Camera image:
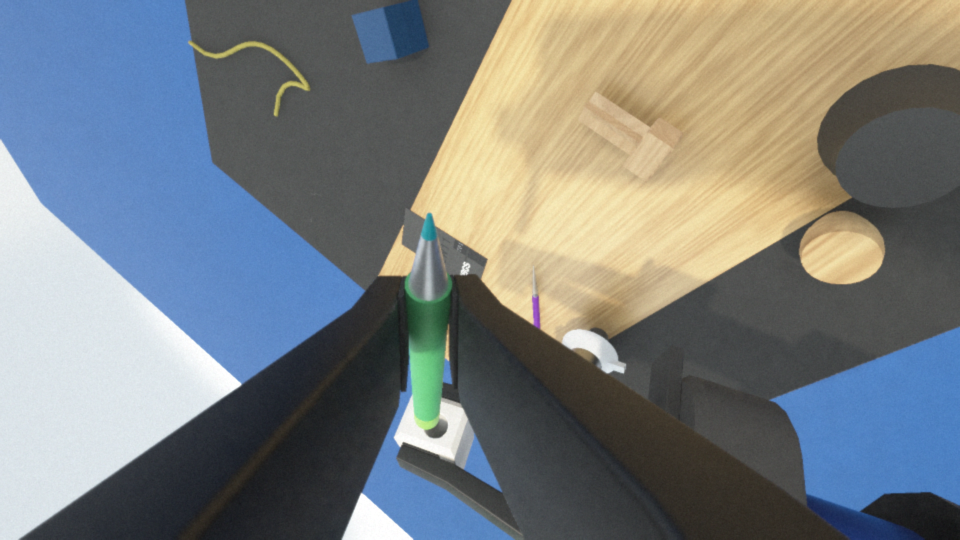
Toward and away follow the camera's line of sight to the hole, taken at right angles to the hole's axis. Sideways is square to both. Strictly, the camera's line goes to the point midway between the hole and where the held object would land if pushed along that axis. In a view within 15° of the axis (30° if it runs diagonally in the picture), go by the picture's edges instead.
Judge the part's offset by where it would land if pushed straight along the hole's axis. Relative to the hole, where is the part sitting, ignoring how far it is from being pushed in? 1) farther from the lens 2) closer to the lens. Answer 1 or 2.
2

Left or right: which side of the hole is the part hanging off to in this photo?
left

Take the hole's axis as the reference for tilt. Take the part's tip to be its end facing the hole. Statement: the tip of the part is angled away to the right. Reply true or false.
false

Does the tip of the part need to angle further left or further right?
Further right

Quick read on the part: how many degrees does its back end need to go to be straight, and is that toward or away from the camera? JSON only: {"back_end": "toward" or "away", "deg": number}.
{"back_end": "away", "deg": 2.9}

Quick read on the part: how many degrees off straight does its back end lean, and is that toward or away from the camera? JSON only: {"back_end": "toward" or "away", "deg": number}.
{"back_end": "toward", "deg": 2.9}

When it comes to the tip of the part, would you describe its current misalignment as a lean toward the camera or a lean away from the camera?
Away
